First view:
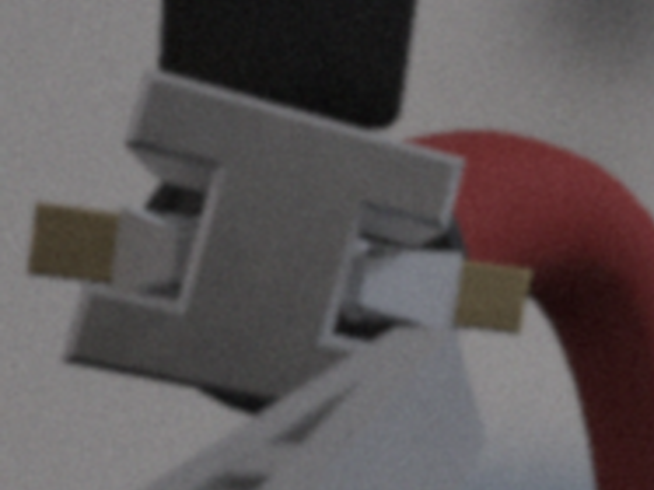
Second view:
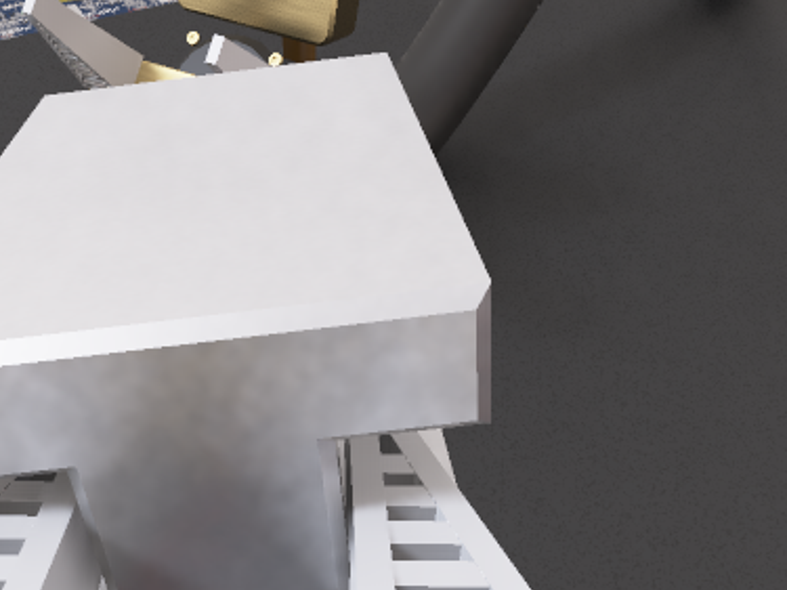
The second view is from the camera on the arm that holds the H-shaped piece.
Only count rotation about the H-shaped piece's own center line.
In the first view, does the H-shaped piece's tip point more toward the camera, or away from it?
Toward
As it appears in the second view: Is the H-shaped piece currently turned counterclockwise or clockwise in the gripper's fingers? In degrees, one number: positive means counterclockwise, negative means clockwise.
+7
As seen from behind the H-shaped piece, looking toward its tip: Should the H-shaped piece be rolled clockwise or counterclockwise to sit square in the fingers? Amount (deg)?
Clockwise, 7°
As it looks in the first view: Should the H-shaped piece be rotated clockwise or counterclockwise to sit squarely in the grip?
Counterclockwise
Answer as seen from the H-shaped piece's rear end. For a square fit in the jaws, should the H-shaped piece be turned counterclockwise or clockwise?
Clockwise
